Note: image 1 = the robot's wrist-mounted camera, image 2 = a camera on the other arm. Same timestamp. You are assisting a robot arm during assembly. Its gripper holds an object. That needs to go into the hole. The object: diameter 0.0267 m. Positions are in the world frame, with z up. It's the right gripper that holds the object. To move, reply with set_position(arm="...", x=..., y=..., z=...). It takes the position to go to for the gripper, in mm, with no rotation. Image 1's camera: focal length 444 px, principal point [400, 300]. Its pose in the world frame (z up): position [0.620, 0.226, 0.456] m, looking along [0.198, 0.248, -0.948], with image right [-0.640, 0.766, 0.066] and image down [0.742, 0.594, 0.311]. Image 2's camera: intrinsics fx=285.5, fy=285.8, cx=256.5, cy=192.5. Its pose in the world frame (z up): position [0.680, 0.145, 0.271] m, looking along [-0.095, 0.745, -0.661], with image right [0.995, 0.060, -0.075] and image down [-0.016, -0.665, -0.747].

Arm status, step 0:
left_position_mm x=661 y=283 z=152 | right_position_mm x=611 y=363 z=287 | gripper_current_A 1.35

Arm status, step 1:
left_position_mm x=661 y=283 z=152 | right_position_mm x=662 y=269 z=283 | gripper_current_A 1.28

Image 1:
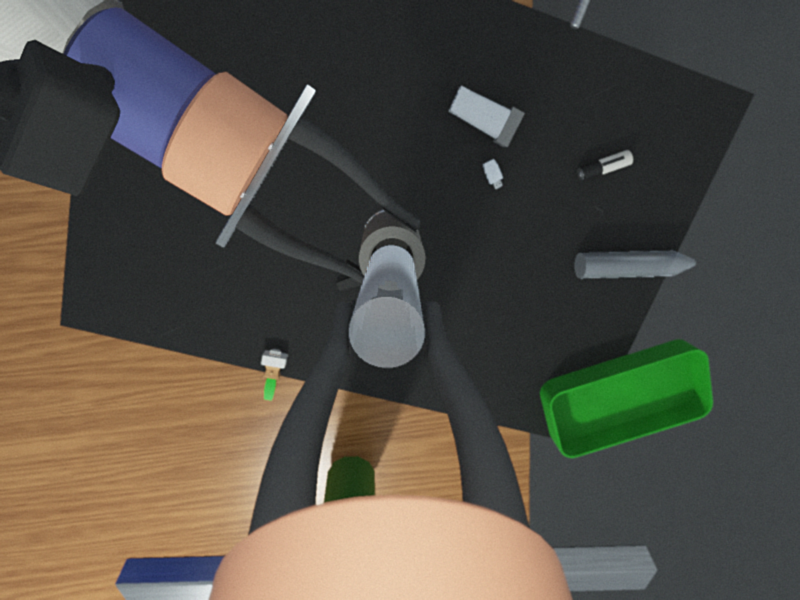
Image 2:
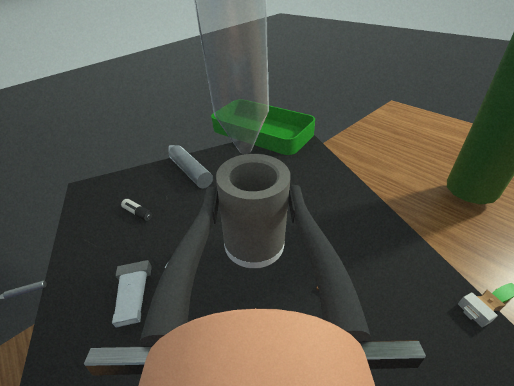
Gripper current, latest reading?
1.28 A

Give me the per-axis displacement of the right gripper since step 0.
x=51 y=-94 z=-4

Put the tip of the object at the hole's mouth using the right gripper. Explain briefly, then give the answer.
Now at x=662 y=269 z=283
Move by x=2 y=3 z=-19
x: 662 + 2 = 664
y: 269 + 3 = 272
z: 283 - 19 = 264
=> set_position(arm="right", x=664, y=272, z=264)

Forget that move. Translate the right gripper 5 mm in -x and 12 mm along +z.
set_position(arm="right", x=657, y=269, z=295)
